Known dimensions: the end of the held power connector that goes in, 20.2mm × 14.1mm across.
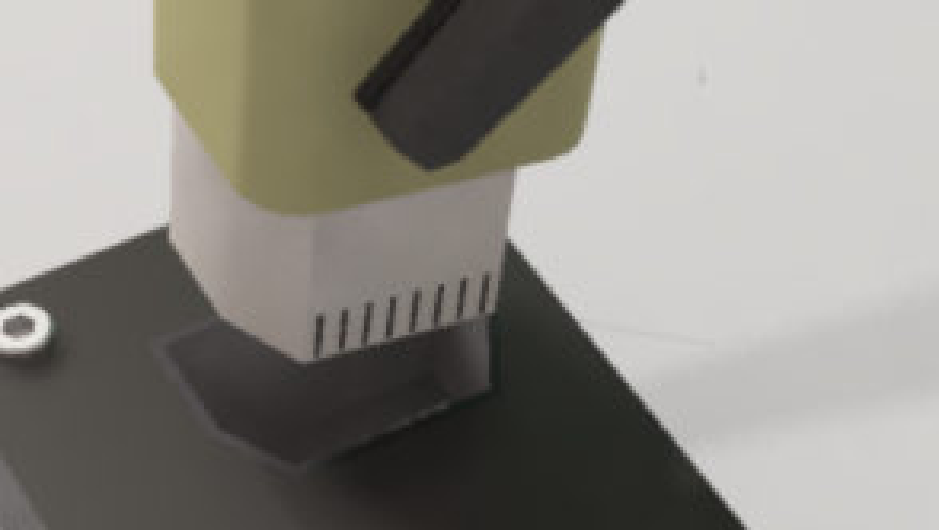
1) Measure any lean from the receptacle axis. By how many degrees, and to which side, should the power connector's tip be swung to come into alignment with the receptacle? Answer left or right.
8 degrees, right

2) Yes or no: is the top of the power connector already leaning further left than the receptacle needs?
no

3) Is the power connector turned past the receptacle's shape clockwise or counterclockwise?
clockwise

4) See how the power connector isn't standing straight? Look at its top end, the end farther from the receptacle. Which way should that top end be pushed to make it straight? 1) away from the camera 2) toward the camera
2
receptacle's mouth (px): [345, 358]
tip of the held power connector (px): [351, 273]
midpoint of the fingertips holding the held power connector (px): [301, 16]
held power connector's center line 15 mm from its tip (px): [371, 84]
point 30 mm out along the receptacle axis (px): [314, 2]
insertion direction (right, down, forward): [0.01, 0.55, 0.84]
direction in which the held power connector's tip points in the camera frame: [-0.13, 0.61, 0.78]
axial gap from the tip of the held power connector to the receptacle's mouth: 7.7 mm
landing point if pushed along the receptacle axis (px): [357, 353]
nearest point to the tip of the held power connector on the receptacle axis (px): [338, 278]
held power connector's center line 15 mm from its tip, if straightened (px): [336, 95]
